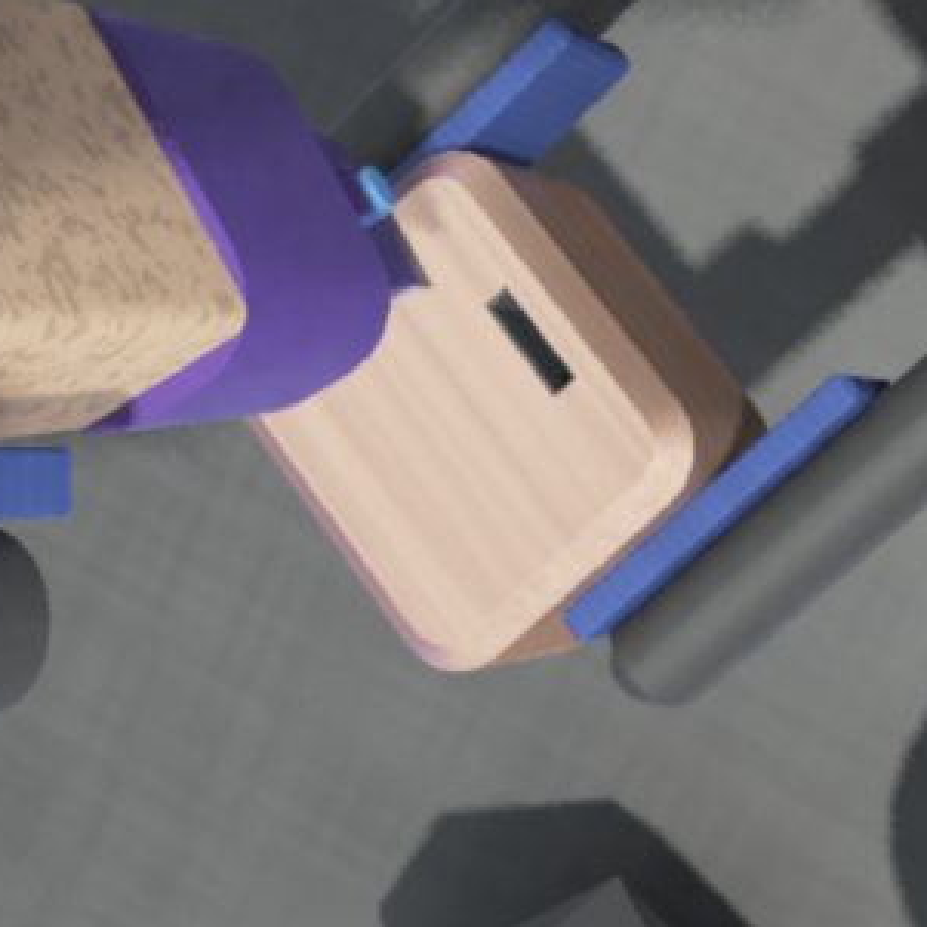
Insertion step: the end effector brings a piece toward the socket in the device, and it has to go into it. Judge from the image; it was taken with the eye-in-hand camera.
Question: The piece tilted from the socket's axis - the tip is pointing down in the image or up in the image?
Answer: up
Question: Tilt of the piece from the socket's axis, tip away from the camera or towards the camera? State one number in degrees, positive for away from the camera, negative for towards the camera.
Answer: 8
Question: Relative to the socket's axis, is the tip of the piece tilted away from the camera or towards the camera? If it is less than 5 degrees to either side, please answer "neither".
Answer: away
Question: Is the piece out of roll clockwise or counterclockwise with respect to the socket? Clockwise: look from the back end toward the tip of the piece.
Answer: clockwise
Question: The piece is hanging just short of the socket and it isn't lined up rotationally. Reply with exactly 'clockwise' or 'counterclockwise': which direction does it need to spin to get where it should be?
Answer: counterclockwise
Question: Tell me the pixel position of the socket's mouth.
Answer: (529, 341)
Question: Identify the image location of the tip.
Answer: (396, 238)
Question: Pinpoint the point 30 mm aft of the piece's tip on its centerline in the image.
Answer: (120, 220)
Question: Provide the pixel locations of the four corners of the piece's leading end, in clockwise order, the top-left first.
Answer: (359, 190), (375, 180), (434, 287), (418, 297)
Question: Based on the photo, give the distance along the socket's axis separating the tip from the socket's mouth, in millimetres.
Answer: 17.9 mm
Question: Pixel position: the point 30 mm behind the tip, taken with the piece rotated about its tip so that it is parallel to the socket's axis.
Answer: (27, 164)
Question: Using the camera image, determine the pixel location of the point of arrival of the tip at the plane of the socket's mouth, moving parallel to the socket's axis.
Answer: (541, 267)
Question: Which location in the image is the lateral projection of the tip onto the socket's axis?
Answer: (384, 323)
